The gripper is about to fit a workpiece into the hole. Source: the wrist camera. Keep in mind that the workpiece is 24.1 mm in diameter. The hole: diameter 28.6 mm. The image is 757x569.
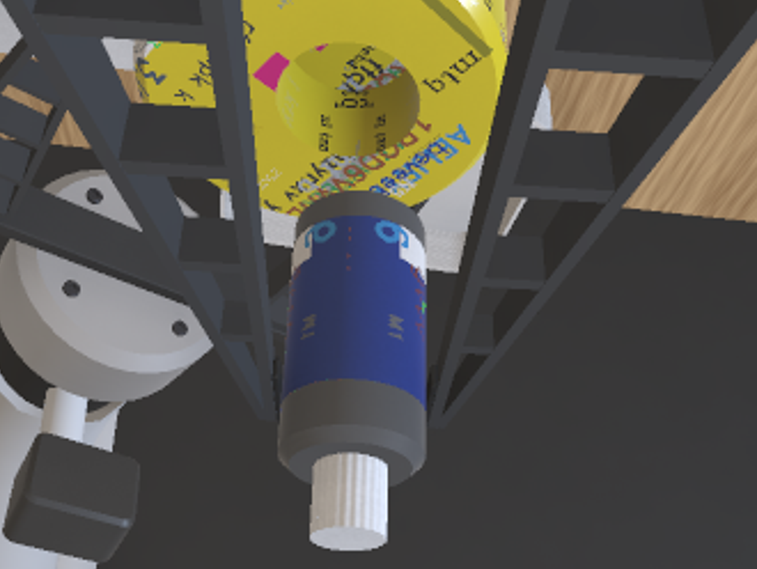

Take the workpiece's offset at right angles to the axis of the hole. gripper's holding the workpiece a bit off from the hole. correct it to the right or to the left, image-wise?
to the left
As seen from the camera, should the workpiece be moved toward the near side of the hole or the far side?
near
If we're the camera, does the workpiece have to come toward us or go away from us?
toward us
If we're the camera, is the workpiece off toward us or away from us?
away from us
